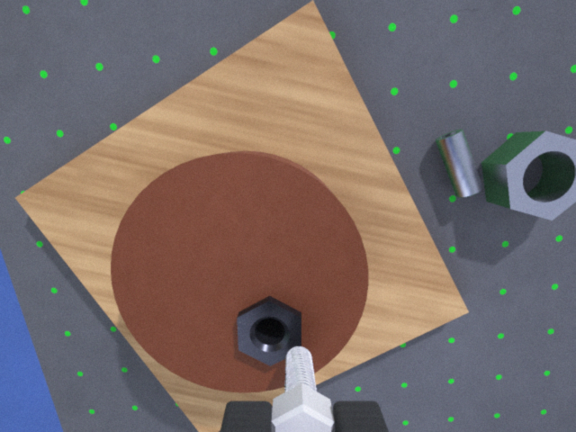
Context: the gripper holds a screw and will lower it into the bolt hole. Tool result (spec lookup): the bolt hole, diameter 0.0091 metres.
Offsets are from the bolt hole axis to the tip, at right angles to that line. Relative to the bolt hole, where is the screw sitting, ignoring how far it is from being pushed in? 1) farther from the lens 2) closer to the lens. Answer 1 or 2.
1
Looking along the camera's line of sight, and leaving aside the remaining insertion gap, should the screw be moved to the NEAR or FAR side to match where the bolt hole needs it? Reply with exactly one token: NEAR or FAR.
NEAR
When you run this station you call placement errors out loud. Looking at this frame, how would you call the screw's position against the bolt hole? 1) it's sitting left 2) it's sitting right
2
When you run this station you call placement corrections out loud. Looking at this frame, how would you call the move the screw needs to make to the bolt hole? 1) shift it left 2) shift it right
1
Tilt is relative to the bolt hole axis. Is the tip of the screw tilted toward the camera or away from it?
away
